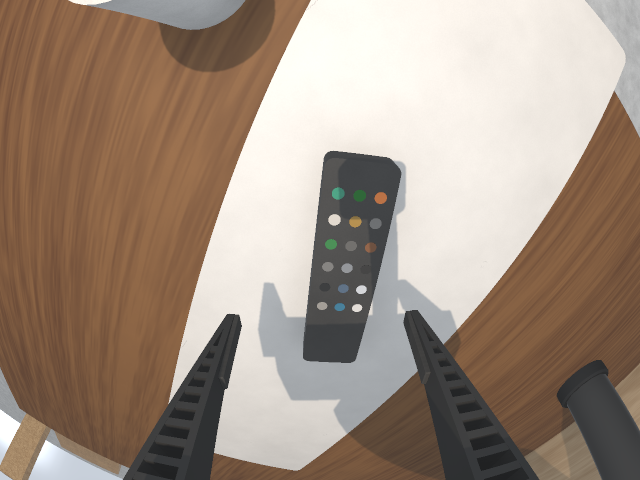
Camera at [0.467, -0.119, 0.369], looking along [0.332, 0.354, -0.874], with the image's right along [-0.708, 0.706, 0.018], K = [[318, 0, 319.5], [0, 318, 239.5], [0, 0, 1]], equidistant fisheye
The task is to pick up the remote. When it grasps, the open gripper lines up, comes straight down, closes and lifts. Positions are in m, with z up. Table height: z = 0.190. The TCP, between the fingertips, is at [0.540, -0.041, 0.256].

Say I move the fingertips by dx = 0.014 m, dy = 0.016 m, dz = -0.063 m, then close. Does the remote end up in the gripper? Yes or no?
Yes

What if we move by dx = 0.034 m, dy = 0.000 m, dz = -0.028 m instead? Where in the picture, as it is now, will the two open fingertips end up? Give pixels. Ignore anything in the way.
[217, 316] and [349, 316]

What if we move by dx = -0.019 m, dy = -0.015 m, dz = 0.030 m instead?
[225, 327] and [438, 321]
